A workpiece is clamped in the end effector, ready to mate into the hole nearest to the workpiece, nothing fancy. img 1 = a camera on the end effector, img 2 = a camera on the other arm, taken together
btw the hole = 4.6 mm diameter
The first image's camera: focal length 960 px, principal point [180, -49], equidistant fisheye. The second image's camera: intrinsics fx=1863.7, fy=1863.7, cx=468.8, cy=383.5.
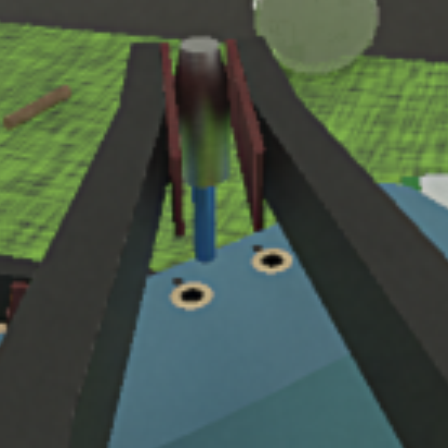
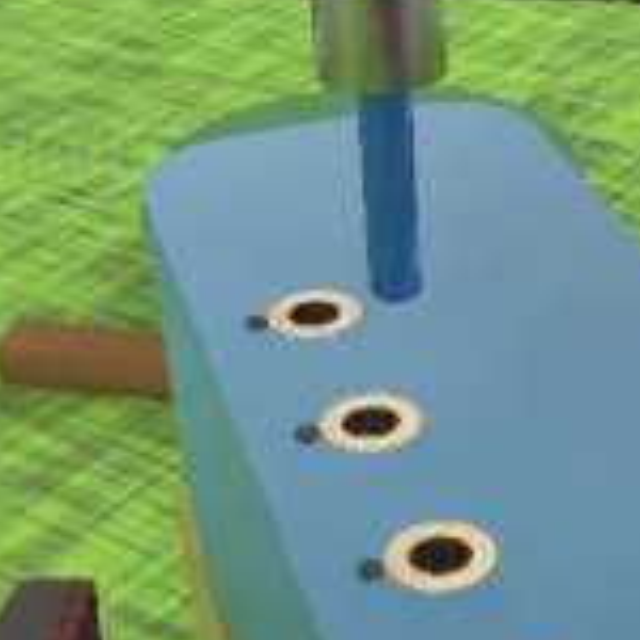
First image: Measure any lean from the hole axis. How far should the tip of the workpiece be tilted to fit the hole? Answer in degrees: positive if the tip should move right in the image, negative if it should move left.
+3°
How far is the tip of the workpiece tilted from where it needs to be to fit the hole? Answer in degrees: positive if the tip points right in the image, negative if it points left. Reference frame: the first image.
-3°
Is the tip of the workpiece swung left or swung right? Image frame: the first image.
It's swung left.
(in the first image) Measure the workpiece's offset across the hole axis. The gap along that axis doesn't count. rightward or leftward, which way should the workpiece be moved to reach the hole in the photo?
leftward
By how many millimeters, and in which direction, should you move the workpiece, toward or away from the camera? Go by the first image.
2.0 mm away from the camera
